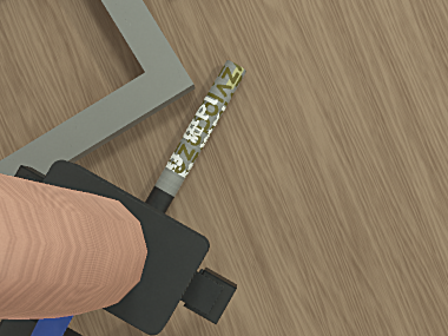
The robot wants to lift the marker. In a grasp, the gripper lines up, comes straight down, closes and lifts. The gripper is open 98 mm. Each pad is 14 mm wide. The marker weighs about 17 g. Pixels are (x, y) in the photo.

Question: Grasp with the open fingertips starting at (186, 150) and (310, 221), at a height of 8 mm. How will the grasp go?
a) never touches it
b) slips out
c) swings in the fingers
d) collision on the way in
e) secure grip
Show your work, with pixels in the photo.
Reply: Way in: a finger hits the marker at (180, 159).
Answer: d
